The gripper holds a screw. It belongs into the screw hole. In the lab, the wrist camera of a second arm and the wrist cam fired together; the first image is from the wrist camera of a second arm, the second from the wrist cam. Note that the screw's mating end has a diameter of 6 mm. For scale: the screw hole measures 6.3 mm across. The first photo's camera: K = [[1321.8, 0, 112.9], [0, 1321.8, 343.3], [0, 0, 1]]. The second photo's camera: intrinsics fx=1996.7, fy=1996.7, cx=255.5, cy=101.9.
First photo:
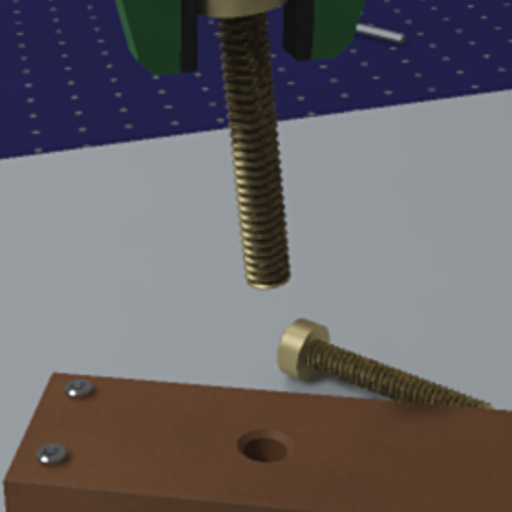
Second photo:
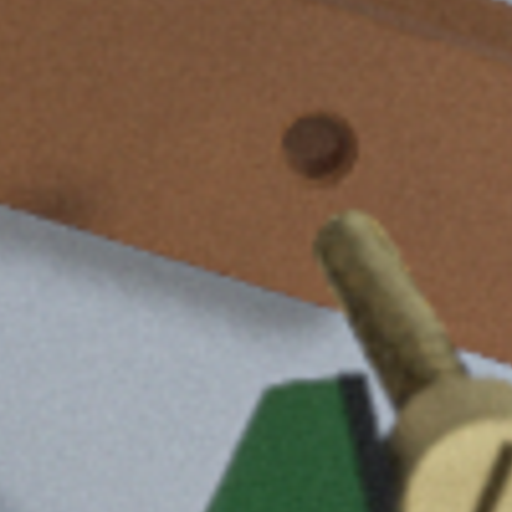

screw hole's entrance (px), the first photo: (265, 445)
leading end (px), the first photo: (268, 279)
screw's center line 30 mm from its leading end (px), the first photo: (245, 53)
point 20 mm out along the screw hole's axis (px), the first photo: (270, 319)
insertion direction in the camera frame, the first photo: [0.03, 0.86, 0.51]
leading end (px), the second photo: (348, 243)
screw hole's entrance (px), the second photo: (315, 149)
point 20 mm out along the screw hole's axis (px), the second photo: (333, 225)
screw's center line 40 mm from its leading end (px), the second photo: (484, 488)
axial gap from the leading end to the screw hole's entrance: 26.4 mm
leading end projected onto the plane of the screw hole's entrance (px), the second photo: (322, 141)
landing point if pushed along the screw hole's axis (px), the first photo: (262, 449)

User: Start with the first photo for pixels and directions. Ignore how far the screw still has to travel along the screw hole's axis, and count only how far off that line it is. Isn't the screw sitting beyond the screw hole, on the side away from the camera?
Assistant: No

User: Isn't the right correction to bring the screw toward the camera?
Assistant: No

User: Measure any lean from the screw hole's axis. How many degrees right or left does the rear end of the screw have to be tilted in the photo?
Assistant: 7° right.

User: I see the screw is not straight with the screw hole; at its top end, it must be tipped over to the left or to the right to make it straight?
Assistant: It must be tipped to the right.
